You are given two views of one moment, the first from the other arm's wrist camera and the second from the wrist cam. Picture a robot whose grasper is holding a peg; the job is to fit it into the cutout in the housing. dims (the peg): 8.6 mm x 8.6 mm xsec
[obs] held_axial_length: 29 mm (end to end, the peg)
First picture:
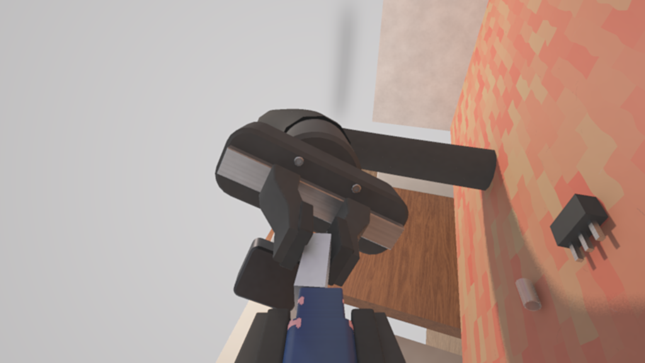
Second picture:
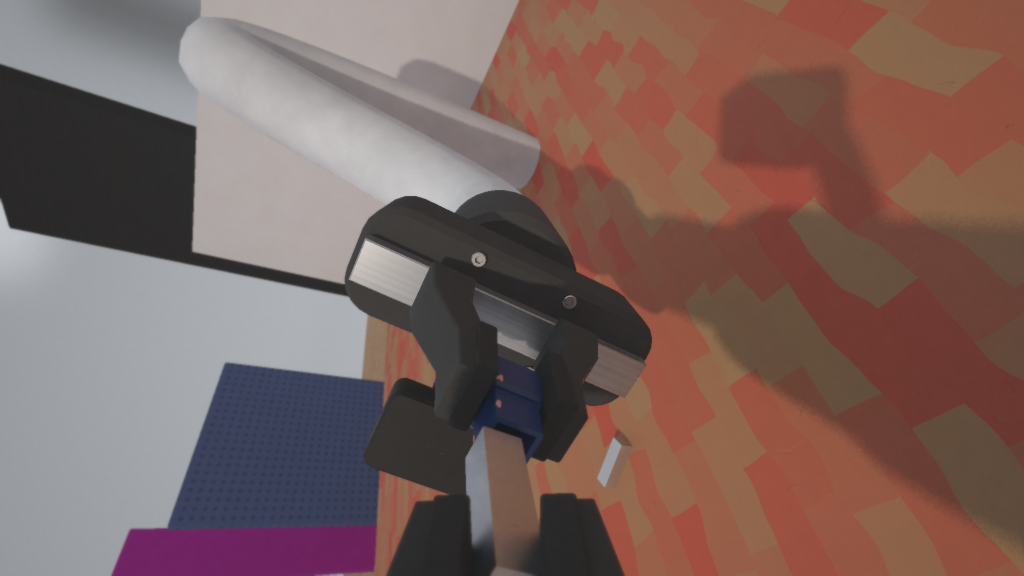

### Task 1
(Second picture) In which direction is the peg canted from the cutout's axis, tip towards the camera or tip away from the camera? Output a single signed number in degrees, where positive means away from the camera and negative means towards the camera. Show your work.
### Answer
If it were straight, the peg would be seen about 40° from end-on
It's seen about 42° from end-on
Its tail end leans 42 - 40 = 2° away from the camera, so its tip points towards the camera
=> -2

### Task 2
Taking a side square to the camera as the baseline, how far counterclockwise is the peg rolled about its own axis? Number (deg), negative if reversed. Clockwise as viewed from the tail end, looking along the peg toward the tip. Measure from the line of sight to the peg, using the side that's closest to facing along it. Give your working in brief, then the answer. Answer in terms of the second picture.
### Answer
Across its tip, its midline runs from [474, 442] to [511, 454]
Square to the camera, that would run from [472, 451] to [514, 445]
So it's rolled about 31° clockwise
=> -31

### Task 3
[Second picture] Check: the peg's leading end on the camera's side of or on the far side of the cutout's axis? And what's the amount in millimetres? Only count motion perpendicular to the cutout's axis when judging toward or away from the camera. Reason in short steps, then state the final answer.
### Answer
The second picture: tip at [493, 448], cutout at [507, 446]
The first picture: tip at [309, 298], cutout at [321, 305]
Let g be the gap along the axis, d the offset away from the second picture's camera, and s the offset to the right in the second picture
s ≈ -3.0 mm
In the second picture it looks 0.2 mm out along the axis: 0.64 g + 0.77 d + 0.02 s = 0.2
In the first picture it looks -3.2 mm across the axis (right is positive): 0.45 d + 0.89 s = -3.2
Solving: g = 1.8 mm, d = -1.2 mm
=> 1.2 mm to the camera's side

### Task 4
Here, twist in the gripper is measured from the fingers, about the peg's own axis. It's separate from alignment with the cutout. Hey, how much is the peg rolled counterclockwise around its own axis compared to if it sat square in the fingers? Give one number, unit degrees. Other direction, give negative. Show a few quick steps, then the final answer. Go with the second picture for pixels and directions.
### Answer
Across its tip, its midline runs from [474, 442] to [511, 454]
Square in the fingers, that would run from [472, 450] to [514, 446]
So it's rolled about 27° clockwise
=> -27

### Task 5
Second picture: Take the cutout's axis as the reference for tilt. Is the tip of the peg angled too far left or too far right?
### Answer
Too far left

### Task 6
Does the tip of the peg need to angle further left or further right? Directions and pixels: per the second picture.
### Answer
Further right

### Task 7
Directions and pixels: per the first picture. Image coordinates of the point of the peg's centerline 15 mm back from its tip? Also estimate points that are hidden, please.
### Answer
[315, 266]

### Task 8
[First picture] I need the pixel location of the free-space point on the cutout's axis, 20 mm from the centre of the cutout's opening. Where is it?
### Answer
[321, 261]

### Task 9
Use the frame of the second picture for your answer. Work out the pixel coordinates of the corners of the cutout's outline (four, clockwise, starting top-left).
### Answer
[497, 421], [536, 437], [517, 469], [478, 455]

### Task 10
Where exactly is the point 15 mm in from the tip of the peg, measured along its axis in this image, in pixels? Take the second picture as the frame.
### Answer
[500, 509]

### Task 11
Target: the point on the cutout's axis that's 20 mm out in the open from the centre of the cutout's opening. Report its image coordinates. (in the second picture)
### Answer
[511, 527]

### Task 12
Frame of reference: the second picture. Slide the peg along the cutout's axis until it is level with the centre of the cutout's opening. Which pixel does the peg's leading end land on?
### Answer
[493, 441]

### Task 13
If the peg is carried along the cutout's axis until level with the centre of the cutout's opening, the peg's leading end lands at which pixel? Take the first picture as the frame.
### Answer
[309, 304]
